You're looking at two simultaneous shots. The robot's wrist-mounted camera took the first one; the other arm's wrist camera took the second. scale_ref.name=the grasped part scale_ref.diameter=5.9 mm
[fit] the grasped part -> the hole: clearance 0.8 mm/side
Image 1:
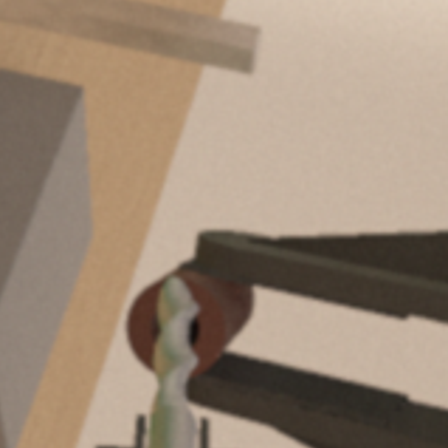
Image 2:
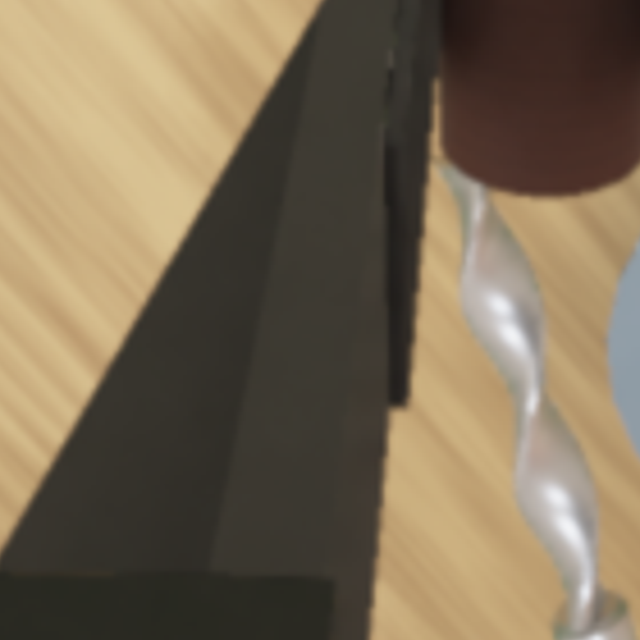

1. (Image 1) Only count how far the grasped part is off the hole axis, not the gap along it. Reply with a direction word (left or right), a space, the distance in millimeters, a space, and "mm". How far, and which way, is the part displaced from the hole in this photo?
right 1 mm

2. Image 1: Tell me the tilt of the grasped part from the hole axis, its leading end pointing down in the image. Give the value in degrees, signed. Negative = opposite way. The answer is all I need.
-19

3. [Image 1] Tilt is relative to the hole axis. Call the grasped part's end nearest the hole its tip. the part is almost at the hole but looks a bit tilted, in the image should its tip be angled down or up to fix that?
its tip should be angled down.

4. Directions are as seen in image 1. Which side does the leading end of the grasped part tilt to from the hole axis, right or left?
Left

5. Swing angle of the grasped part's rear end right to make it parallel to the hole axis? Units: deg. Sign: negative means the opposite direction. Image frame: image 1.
-9

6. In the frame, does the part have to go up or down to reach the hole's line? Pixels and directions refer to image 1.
It has to go down in the frame.
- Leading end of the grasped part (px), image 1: (179, 292)
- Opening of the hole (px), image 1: (175, 328)
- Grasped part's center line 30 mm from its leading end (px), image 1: (173, 402)
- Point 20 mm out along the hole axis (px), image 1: (145, 354)
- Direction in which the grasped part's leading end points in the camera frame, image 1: [0.00, -0.43, 0.90]
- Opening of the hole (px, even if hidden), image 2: (544, 135)
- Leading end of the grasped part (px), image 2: (461, 159)
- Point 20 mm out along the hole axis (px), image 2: (536, 369)
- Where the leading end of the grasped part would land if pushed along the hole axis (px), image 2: (462, 133)
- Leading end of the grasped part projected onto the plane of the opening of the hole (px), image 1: (182, 290)
